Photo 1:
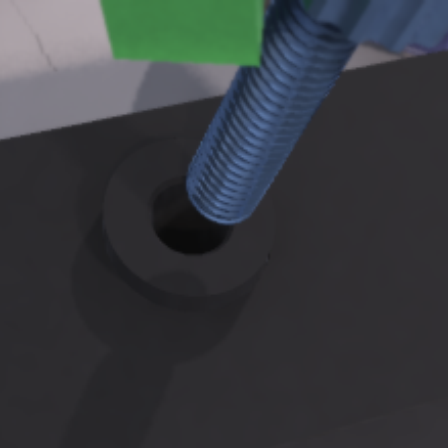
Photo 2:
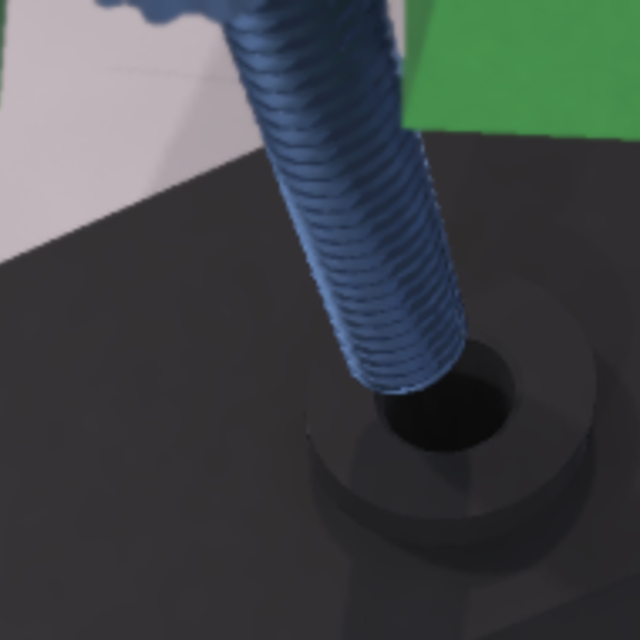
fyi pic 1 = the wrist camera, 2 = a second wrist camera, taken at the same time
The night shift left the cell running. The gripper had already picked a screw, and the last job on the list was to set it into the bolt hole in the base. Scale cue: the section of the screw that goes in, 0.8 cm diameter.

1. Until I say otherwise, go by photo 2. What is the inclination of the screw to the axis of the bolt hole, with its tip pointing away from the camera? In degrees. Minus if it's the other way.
-0.9
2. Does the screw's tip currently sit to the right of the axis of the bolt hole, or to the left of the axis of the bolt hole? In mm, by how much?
left, 3 mm
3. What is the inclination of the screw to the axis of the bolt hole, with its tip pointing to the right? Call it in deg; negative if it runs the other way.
11.0
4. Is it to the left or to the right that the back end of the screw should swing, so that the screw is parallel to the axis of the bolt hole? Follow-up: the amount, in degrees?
right, 11.0°
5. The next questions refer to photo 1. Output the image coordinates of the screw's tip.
x=220, y=190
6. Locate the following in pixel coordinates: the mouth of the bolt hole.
x=190, y=216
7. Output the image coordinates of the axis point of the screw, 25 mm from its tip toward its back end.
x=307, y=36
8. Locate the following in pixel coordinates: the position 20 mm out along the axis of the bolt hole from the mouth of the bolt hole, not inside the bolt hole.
x=207, y=96
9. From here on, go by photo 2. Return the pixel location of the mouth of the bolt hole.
x=448, y=390
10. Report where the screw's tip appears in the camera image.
x=407, y=342
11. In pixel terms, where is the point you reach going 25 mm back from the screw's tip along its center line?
x=313, y=46
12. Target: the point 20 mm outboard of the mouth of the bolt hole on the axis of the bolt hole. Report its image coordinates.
x=458, y=180
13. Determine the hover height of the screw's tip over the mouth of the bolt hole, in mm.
6 mm
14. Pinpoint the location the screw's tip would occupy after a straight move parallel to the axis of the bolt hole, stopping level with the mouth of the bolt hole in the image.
x=406, y=393
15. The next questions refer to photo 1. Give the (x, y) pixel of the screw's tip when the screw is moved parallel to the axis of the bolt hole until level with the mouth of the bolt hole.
x=215, y=219
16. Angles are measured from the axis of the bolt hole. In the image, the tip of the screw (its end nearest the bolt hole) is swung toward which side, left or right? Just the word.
left
